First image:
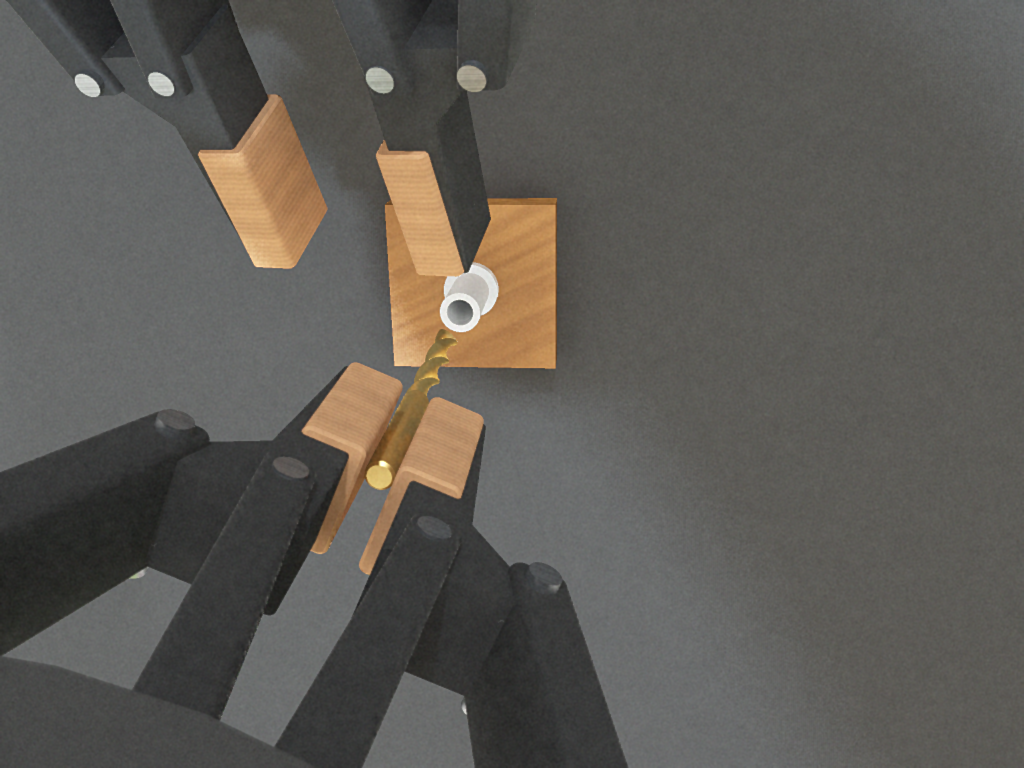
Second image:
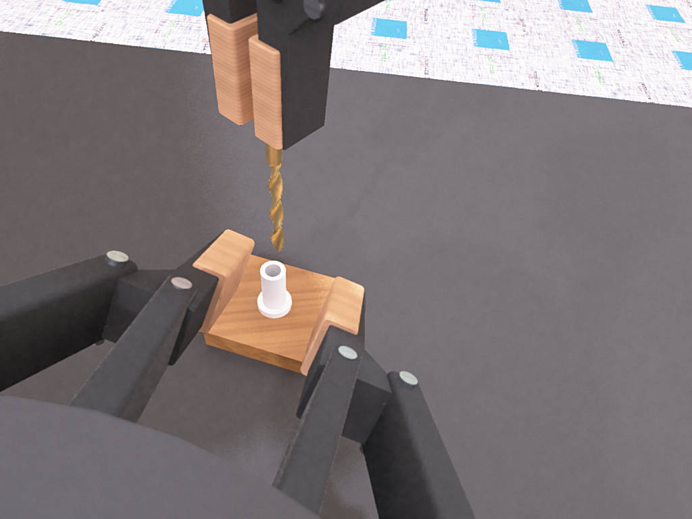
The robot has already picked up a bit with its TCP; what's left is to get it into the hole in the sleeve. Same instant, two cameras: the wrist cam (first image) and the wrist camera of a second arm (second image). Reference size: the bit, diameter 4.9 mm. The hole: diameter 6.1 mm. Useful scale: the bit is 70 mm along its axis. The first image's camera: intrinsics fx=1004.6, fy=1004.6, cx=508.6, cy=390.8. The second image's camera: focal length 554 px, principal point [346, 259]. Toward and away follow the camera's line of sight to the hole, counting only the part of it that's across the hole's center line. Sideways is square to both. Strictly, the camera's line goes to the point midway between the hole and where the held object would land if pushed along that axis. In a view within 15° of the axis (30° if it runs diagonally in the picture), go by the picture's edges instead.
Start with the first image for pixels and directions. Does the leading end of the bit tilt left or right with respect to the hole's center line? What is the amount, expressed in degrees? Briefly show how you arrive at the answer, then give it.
Leading end at [448, 337]
50 mm back along its center line: [404, 425]
If it were straight, that would be at [404, 425]
The difference has a component of 0.0 px left
At about 5.85 px/mm, that's 0.0 / 5.85 = 0.0 mm
Its tail end leans asin(0.0 / 50) = 0° that way
Final answer: 0°

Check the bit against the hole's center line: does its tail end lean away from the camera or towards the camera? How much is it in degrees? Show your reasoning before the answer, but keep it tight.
If it were straight, the bit would be seen about 20° from end-on
It's seen about 20° from end-on
Its tail end leans 20 - 20 = 0°
Final answer: 0°

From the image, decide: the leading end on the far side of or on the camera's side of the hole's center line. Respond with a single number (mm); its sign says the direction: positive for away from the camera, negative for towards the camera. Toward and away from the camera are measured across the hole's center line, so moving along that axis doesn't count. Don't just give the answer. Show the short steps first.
The first image: leading end at [448, 337], hole at [460, 312]
The second image: leading end at [277, 247], hole at [272, 270]
Let g be the gap along the axis, d the offset away from the first image's camera, and s the offset to the right in the first image
s ≈ 0.0 mm
In the first image it looks 5.9 mm out along the axis: 0.31 g + 0.95 d = 5.9
In the second image it looks 8.2 mm out along the axis: 0.63 g + 0.49 d + 0.6 s = 8.2
Solving: g = 11.0 mm, d = 2.6 mm
Final answer: 2.6
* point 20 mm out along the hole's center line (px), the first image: [446, 339]
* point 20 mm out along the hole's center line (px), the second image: [271, 233]
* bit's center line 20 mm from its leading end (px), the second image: [276, 206]
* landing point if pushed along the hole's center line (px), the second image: [278, 266]
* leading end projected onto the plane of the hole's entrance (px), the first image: [455, 322]

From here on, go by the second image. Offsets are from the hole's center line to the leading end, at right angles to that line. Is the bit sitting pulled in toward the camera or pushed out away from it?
Pushed out away from the camera, 1.7 mm.

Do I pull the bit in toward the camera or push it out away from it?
Pull it in toward the camera, 1.7 mm.
